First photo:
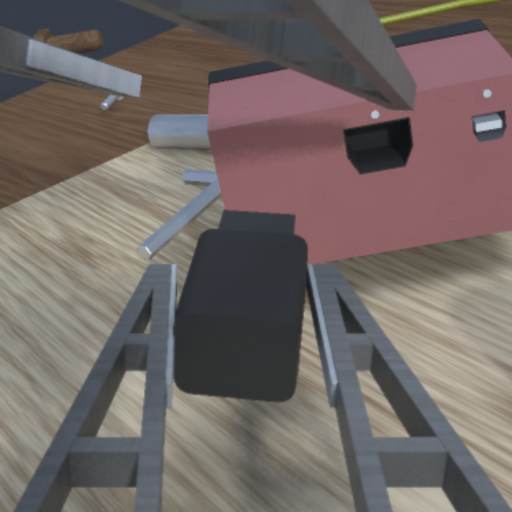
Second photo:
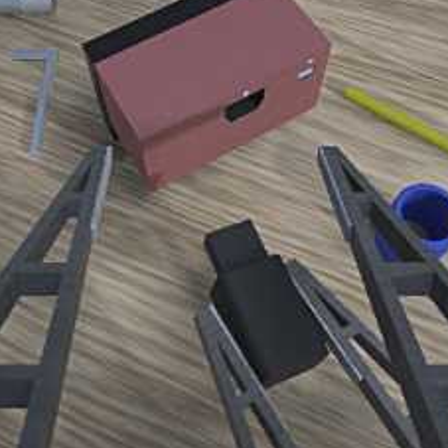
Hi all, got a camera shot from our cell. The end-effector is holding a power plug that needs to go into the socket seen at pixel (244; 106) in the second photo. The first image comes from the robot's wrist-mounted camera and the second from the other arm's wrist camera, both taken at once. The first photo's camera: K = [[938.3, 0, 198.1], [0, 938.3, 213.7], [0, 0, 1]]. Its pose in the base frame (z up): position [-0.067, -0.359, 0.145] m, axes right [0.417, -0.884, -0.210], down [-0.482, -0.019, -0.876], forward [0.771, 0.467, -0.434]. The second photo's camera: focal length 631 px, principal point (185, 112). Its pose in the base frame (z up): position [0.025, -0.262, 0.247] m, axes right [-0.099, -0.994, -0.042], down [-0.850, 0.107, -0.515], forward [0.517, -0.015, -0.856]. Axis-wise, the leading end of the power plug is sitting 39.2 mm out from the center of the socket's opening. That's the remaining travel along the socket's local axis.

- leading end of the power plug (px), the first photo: (258, 236)
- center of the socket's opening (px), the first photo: (379, 147)
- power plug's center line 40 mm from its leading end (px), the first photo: (238, 336)
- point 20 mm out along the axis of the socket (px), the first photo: (391, 179)
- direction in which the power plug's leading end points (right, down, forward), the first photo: [0.15, -0.44, 0.88]
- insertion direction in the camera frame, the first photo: [0.03, -0.45, 0.89]
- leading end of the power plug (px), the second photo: (224, 234)
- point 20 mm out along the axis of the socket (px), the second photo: (274, 147)
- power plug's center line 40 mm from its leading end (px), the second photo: (280, 350)
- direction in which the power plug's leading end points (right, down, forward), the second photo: [-0.38, -0.77, 0.51]
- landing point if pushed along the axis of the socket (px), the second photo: (168, 143)
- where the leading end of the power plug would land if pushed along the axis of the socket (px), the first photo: (254, 165)
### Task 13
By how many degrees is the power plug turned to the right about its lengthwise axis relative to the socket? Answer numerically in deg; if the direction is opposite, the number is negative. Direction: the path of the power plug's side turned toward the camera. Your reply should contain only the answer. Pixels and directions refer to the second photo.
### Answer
12
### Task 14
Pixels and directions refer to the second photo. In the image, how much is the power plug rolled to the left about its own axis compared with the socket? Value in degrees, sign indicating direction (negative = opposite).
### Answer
-12
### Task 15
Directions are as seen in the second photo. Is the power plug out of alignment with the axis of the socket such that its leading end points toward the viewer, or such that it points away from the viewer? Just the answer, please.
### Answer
away
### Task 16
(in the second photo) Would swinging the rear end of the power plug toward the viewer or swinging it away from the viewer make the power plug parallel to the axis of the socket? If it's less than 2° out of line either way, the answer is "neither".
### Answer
away
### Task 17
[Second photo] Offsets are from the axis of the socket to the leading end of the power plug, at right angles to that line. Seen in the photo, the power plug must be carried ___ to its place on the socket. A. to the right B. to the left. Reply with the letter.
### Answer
A
